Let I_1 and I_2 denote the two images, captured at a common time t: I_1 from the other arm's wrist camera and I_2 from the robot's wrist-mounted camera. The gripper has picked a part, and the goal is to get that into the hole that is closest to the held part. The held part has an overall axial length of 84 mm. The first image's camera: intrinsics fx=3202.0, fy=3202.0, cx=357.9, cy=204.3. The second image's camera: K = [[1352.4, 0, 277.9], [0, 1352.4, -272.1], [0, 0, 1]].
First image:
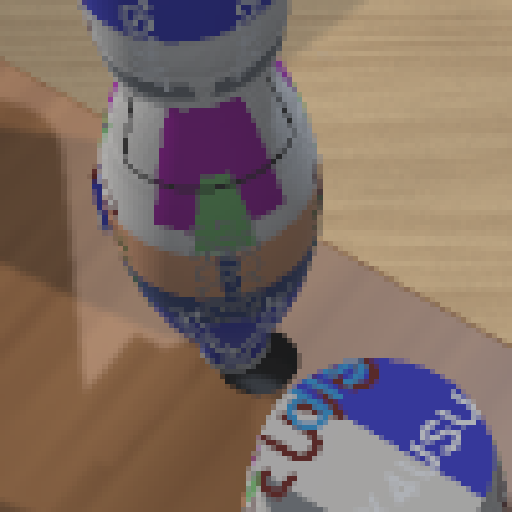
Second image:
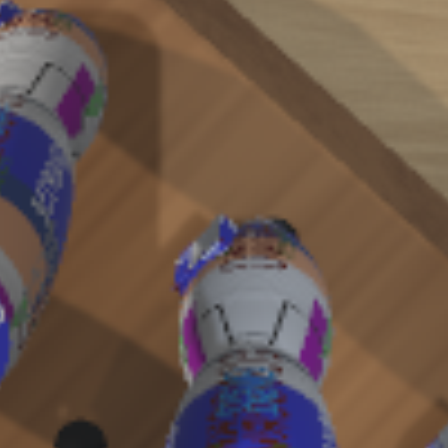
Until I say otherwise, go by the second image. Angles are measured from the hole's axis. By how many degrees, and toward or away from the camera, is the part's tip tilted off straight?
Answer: 2 degrees, away from the camera.

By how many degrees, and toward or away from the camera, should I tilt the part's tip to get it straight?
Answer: 2 degrees, toward the camera.

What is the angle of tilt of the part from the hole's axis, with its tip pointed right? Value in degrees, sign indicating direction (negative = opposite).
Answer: 1

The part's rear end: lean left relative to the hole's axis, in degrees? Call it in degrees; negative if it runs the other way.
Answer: 1

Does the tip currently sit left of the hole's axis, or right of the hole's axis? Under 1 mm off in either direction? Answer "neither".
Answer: left

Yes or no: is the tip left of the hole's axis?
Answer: yes
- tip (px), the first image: (234, 344)
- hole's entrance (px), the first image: (258, 361)
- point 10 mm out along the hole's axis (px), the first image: (254, 301)
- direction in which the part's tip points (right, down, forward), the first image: [0.05, 0.60, 0.80]
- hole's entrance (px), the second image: (273, 242)
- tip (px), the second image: (258, 239)
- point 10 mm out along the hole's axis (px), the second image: (274, 276)
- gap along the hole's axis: 1.6 mm
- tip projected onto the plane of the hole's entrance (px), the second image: (258, 234)
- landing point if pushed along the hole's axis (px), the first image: (234, 353)
